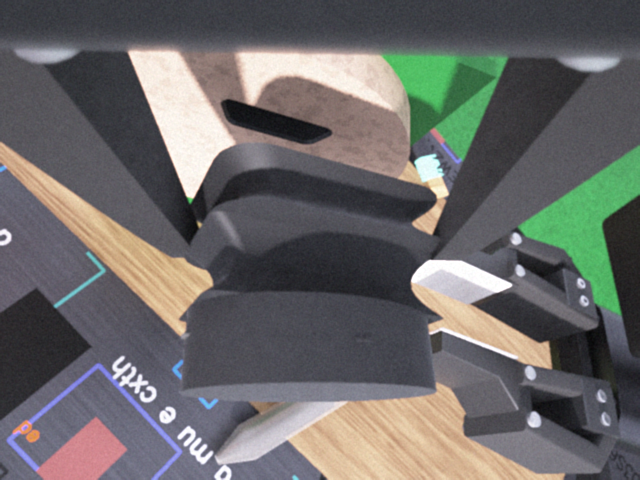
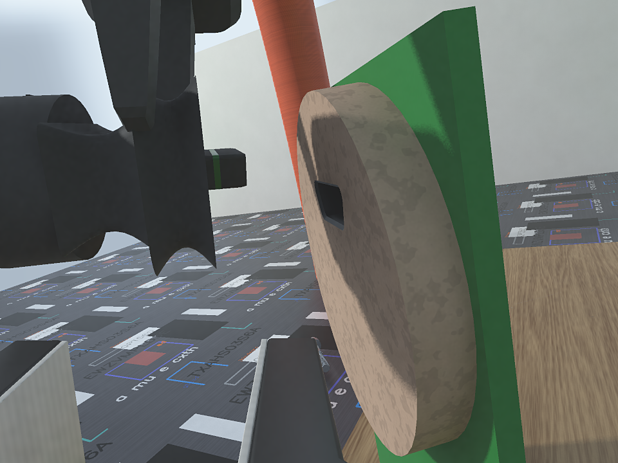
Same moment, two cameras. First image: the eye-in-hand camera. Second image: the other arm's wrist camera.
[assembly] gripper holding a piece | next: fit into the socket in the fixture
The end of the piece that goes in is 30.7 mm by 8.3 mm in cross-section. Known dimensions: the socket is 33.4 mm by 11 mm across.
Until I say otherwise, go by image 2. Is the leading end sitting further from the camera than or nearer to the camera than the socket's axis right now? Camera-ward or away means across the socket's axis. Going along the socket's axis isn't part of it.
Nearer
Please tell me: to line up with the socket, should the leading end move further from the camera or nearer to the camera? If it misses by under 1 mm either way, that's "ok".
Further
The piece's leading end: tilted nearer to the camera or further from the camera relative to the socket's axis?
Further
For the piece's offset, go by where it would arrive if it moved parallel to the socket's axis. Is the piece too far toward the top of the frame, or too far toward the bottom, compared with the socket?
Too far toward the top
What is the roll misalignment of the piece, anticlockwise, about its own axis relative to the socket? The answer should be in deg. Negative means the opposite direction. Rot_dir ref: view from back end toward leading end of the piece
-4
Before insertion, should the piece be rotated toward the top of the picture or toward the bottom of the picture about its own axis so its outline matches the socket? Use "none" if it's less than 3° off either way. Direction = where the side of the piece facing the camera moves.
Up
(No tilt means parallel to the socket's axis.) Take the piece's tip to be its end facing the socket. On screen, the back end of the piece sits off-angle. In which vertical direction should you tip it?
Down
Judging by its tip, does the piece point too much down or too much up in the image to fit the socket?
down
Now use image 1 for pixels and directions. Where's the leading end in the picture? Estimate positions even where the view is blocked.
[311, 177]
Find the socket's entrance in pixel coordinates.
[275, 125]
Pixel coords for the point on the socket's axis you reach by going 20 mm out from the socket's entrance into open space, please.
[268, 183]
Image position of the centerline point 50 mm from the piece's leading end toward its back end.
[316, 369]
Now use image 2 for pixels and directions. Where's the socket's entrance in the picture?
[328, 203]
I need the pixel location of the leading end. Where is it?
[240, 166]
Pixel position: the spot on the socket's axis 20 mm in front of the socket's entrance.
[263, 218]
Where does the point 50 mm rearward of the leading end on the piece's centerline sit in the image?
[33, 181]
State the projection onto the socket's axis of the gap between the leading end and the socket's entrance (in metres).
0.0232 m
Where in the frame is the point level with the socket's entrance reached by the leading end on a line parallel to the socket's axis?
[324, 149]
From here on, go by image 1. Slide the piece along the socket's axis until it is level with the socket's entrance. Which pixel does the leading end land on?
[317, 104]
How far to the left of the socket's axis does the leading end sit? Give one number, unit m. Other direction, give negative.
-0.0118
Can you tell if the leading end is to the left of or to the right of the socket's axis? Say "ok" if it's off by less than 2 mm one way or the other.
Right
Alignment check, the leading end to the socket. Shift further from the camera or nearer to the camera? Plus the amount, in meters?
Further, 0.0133 m
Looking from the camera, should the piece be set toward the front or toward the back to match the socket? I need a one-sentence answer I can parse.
It should be set toward the back.
